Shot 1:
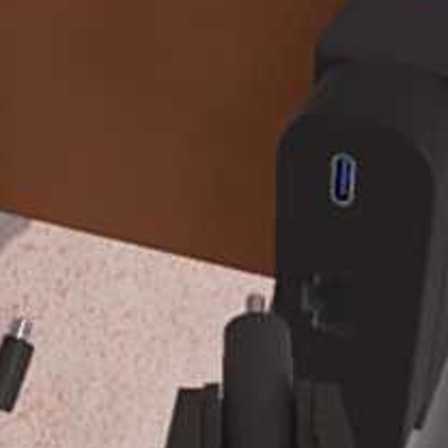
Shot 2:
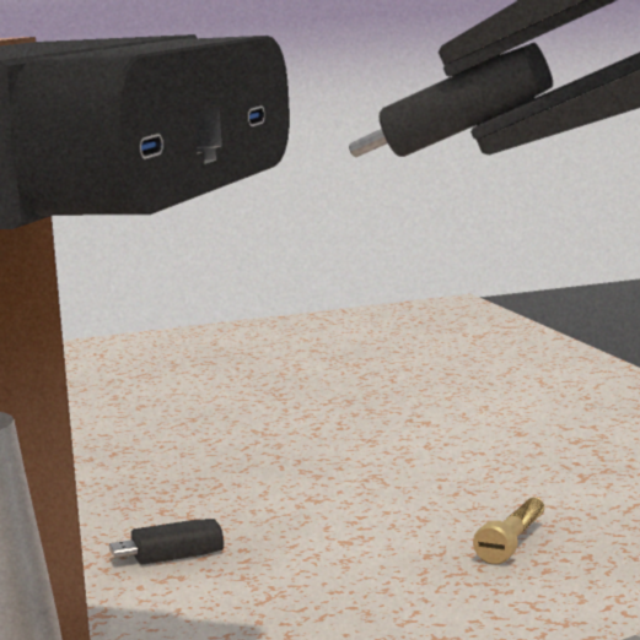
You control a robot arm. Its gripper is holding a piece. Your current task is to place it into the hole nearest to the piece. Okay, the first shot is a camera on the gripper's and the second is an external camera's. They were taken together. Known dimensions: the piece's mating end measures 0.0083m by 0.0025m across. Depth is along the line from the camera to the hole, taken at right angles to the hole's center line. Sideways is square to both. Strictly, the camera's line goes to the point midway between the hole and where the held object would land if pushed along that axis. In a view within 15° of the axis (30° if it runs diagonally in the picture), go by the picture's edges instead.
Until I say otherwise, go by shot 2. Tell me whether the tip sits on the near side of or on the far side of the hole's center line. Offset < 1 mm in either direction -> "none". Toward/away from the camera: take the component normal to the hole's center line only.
none
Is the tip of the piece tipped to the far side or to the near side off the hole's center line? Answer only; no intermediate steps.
far side
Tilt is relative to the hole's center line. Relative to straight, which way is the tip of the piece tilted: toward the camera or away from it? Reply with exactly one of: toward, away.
away
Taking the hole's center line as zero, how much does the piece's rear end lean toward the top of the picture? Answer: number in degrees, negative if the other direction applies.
22
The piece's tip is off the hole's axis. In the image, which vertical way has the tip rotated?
Down
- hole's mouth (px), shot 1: (342, 179)
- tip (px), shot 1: (255, 316)
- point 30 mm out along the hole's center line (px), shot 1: (277, 294)
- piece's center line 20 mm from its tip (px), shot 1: (258, 425)
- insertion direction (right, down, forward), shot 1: [0.34, -0.56, 0.75]
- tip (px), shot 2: (357, 148)
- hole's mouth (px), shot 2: (151, 146)
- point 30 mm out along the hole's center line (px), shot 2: (323, 142)
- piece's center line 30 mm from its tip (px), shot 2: (530, 70)
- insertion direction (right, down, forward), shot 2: [-0.94, -0.02, 0.33]
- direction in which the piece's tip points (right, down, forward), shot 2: [-0.84, 0.33, 0.42]
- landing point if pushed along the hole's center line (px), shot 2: (151, 152)
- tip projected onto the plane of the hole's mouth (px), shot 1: (336, 176)
